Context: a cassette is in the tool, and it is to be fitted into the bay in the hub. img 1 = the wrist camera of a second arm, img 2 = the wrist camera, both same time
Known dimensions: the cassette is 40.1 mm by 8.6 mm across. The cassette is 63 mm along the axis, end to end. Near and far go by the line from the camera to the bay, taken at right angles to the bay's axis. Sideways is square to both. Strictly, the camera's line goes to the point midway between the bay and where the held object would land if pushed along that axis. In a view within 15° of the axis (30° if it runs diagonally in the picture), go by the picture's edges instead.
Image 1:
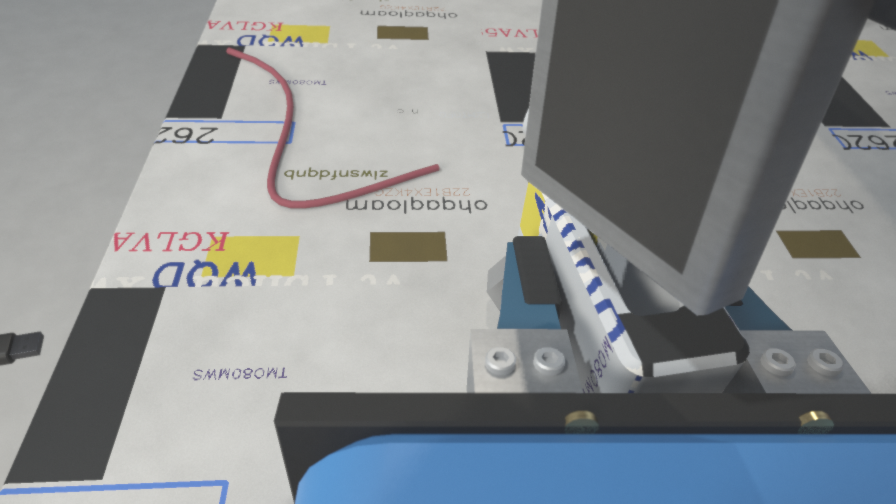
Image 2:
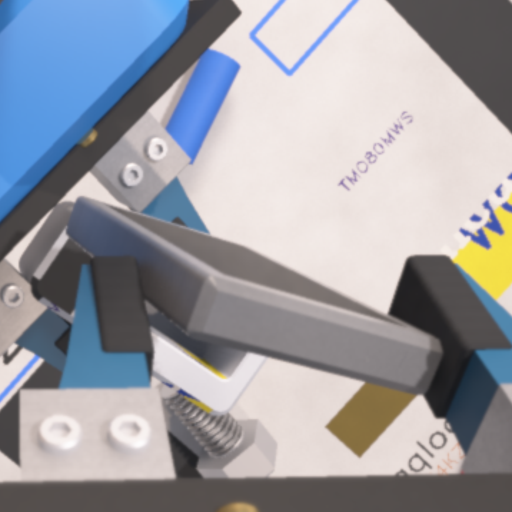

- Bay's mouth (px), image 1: (613, 230)
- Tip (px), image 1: (614, 234)
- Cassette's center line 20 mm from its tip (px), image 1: (646, 109)
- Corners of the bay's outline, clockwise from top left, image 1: (557, 167), (598, 164), (684, 308), (632, 314)
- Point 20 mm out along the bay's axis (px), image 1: (643, 147)
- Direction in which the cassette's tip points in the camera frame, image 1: [-0.03, 0.80, 0.60]
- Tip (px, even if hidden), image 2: (158, 240)
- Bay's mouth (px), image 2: (170, 319)
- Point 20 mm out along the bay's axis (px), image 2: (195, 339)
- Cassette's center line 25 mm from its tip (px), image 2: (210, 271)
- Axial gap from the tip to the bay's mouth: 18.4 mm
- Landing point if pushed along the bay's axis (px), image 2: (138, 230)
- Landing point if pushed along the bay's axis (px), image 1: (587, 309)

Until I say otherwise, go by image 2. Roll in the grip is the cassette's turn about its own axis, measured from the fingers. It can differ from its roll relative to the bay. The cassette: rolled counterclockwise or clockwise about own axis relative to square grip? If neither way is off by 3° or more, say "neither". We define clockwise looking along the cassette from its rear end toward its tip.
Clockwise

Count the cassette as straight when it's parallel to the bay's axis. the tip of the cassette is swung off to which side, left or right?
left

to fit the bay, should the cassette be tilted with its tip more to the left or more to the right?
right

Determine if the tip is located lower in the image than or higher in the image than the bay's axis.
Higher

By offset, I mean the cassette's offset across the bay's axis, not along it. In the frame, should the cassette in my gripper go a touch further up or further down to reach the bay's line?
down

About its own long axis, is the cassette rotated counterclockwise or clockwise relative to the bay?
Counterclockwise

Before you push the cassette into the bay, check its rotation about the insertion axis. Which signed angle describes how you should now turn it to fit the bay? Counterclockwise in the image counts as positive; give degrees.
-17°

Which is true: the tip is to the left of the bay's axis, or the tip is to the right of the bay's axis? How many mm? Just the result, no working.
8.0 mm left

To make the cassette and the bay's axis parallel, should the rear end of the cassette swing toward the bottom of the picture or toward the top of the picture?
Up

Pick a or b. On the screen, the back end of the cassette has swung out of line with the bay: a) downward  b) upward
a

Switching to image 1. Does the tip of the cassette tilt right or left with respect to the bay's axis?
Right

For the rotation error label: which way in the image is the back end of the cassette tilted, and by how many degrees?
Left, 5°
